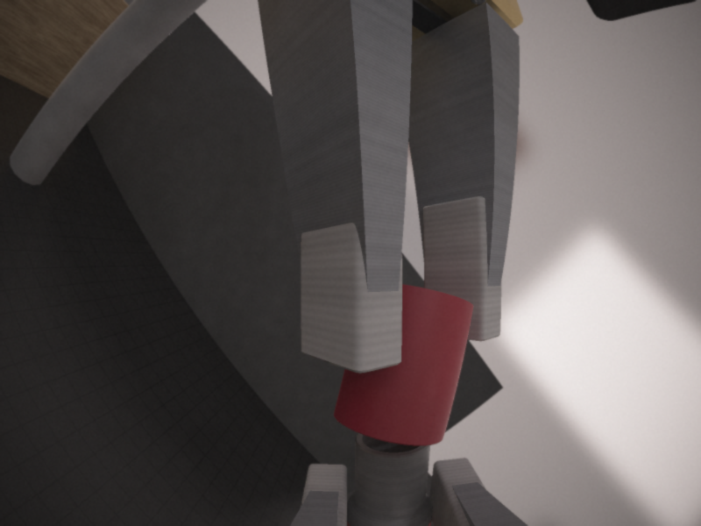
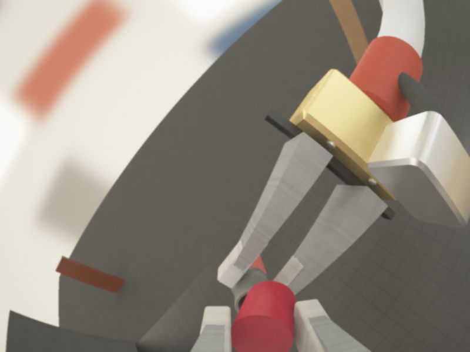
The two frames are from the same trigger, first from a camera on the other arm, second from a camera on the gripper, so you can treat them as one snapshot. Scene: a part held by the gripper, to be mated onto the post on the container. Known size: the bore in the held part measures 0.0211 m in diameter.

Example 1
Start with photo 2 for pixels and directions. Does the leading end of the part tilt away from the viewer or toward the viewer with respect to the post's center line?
Away

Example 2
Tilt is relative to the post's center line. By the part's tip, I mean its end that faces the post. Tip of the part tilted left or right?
Right

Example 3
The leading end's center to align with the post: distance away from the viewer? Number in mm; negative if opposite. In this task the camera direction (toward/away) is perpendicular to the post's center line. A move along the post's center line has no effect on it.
4.9

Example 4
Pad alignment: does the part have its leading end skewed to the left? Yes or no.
No

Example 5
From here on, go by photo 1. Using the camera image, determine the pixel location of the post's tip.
(393, 438)

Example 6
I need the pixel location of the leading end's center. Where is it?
(388, 426)

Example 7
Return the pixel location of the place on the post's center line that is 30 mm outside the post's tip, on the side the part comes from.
(396, 324)

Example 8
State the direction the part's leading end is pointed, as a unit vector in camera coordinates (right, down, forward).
[-0.23, 0.95, -0.20]

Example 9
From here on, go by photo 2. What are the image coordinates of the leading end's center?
(270, 301)

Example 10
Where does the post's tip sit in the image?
(252, 305)

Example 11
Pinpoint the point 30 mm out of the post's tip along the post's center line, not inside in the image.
(258, 340)

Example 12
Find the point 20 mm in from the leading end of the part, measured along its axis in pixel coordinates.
(264, 325)

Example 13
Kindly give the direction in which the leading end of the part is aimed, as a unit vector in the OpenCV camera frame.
[0.27, -0.01, 0.96]

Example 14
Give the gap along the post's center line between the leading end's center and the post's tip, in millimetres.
8.2

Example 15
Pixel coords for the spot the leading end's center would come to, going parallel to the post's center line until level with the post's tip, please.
(268, 294)

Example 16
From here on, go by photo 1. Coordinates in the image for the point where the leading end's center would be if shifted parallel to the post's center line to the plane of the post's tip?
(387, 457)

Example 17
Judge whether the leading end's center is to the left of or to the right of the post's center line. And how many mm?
1.2 mm left
